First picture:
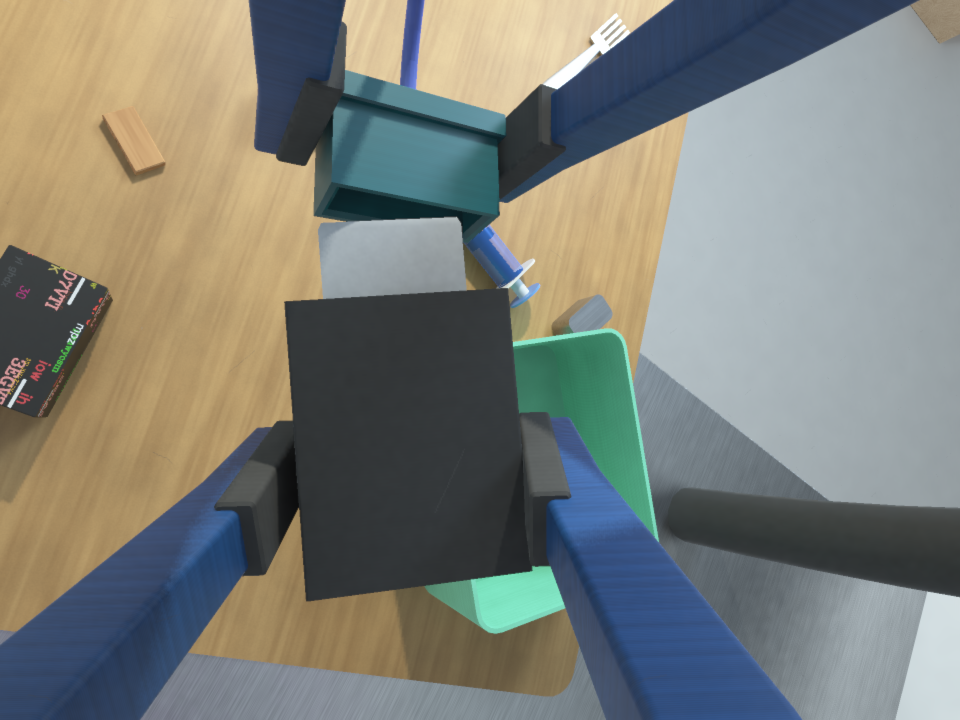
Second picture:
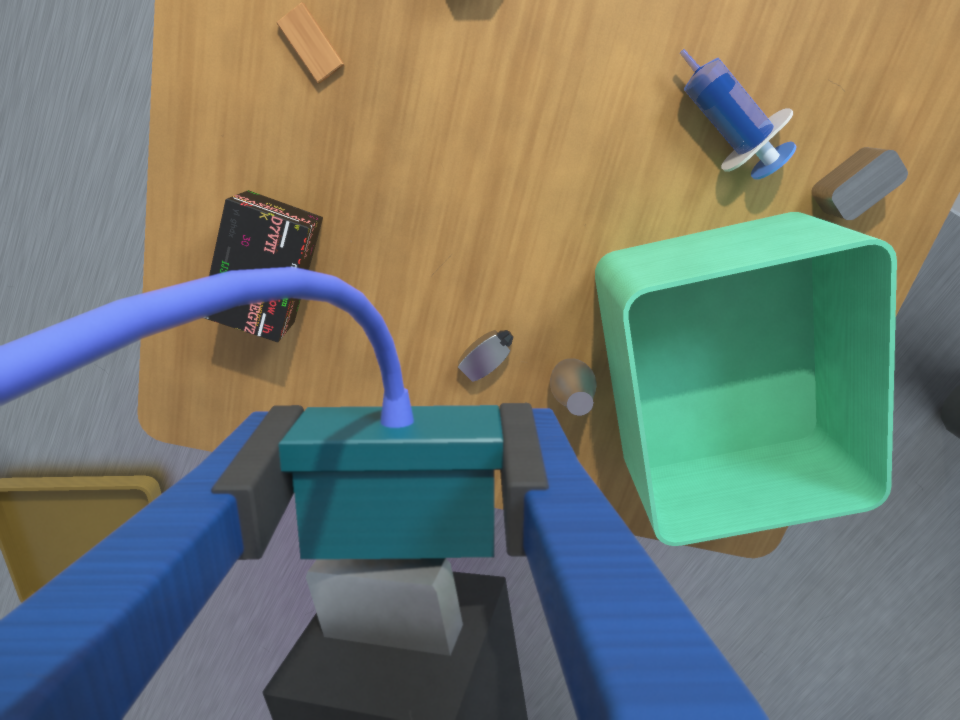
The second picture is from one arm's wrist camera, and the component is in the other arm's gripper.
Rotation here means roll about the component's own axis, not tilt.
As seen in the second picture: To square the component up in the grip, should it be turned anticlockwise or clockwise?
Clockwise
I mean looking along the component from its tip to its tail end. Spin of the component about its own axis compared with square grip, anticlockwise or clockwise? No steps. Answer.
Anticlockwise
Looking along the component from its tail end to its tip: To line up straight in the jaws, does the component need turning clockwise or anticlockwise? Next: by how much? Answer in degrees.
Anticlockwise, 9 deg
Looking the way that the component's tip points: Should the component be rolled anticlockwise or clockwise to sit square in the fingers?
Anticlockwise
